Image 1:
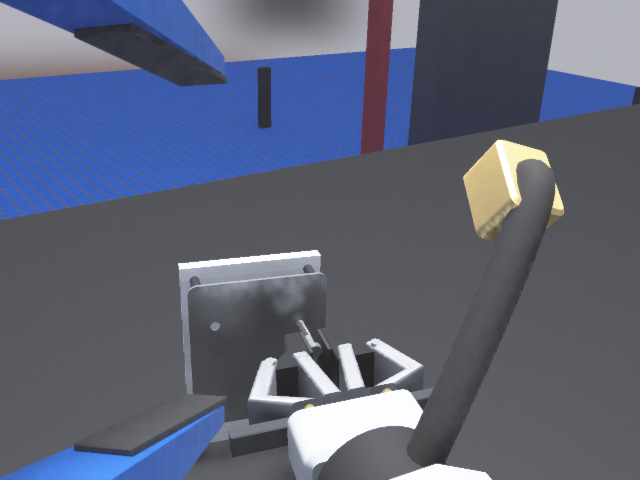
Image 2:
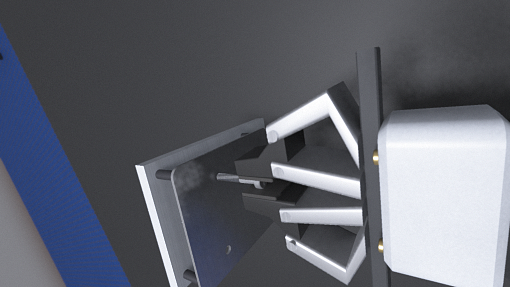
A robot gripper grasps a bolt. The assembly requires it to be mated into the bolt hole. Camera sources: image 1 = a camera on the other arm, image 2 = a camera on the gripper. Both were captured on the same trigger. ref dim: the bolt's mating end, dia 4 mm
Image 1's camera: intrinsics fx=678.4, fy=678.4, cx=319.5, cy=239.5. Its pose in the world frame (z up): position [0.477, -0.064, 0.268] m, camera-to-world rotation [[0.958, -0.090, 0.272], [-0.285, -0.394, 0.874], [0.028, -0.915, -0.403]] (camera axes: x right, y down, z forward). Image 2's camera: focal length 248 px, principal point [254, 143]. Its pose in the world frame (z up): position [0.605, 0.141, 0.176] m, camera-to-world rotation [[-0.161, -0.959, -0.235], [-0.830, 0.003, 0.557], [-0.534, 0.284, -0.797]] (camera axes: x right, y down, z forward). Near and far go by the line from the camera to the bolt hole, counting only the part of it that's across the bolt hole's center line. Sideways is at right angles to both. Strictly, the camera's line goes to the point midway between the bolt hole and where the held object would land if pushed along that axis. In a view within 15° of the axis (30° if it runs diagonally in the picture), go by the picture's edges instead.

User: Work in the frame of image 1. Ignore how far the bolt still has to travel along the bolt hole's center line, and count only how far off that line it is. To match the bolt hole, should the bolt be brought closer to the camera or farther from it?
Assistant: Closer
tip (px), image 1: [300, 323]
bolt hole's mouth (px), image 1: [215, 326]
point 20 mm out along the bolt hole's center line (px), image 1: [221, 347]
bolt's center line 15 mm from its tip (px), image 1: [307, 338]
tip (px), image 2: [219, 176]
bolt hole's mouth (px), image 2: [228, 249]
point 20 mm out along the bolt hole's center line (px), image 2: [257, 258]
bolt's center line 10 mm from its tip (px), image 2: [233, 178]
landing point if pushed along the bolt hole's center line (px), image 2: [217, 176]
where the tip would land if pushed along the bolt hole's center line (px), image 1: [299, 321]
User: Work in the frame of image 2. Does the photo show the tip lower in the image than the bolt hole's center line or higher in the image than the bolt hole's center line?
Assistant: higher
